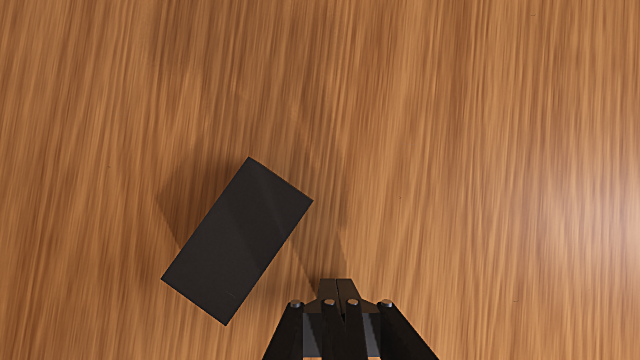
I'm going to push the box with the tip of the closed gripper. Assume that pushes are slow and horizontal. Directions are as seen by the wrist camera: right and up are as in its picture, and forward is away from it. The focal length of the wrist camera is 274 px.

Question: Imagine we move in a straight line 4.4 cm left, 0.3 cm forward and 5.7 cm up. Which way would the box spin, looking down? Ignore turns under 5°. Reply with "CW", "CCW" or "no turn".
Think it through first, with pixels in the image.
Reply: The push goes from (335, 295) to (261, 195).
In the image, it goes mostly up.
The center of mass is at (244, 235). Projected to the push's height, it's at (249, 233).
The push's line passes right of the center of mass.
Pushing up, right of the center of mass, turns it counterclockwise.
Answer: CCW
